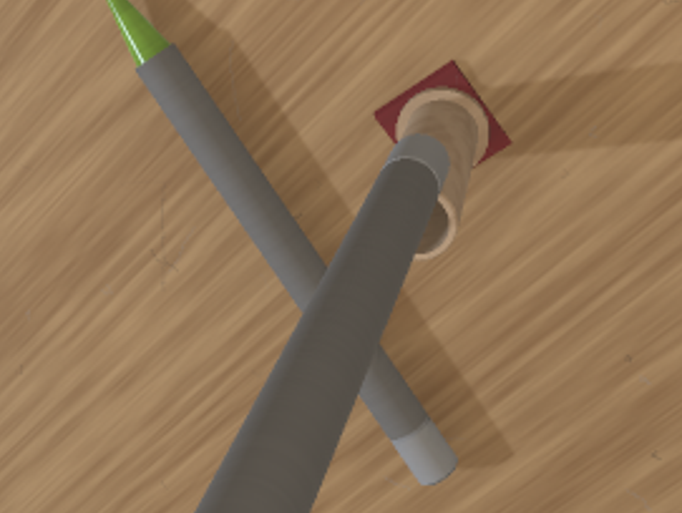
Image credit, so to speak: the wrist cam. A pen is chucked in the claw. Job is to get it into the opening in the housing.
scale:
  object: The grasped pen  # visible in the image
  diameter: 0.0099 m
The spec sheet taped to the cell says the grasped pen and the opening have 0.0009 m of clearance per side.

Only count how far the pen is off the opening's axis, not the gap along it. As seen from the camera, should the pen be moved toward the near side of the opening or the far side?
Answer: far
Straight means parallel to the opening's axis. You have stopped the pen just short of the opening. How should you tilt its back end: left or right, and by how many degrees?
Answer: Right, 2.7°
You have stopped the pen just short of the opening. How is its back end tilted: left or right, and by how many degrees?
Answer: Left, 2.7°
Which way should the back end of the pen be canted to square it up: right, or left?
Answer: It should be canted right.
